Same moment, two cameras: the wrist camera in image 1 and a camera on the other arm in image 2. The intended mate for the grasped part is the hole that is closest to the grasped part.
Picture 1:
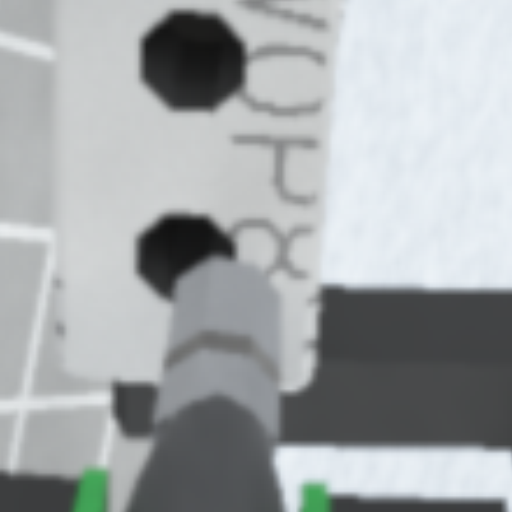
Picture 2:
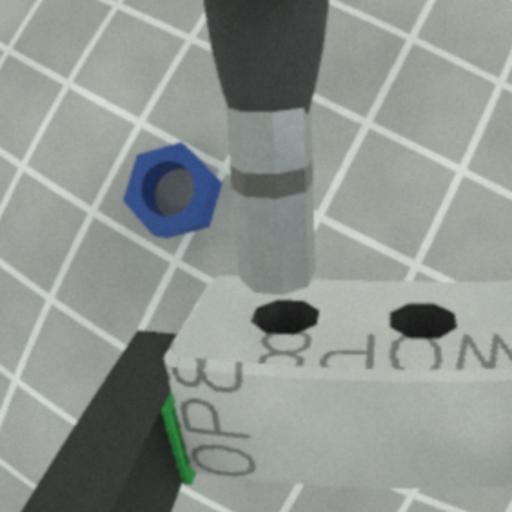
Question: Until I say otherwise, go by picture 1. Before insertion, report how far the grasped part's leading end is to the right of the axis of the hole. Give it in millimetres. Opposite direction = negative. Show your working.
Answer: Tip at (226, 304), hole at (185, 258)
Gap along the axis ≈ 8.3 mm
Pushed straight in, it lands at (231, 258)
Its miss has a component of 44.8 px to the right
Scale that way ≈ 11.04 px/mm
Offset = 44.8 / 11.04 = 4.1 mm
Answer: 4.1

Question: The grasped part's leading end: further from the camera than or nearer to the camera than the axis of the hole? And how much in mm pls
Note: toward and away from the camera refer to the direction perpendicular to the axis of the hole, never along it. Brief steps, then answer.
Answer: Picture 1: tip at (226, 304), hole at (185, 258)
Picture 2: tip at (278, 277), hole at (285, 316)
Let g be the gap along the axis, d the offset away from picture 1's camera, and s the offset to the right in picture 1
s ≈ 4.1 mm
In picture 1 it looks 3.3 mm out along the axis: 0.47 g + 0.88 d - 0.03 s = 3.3
In picture 2 it looks 4.9 mm out along the axis: 0.85 g + 0.14 d - 0.51 s = 4.9
Solving: g = 8.3 mm, d = -0.6 mm
Answer: 0.6 mm nearer
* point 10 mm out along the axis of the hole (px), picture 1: (177, 313)
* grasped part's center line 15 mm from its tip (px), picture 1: (217, 400)
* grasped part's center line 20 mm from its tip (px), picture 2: (269, 121)
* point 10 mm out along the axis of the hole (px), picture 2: (281, 252)
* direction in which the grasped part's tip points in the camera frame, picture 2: [0.01, 0.96, 0.29]
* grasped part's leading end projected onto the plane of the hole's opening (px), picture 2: (282, 332)
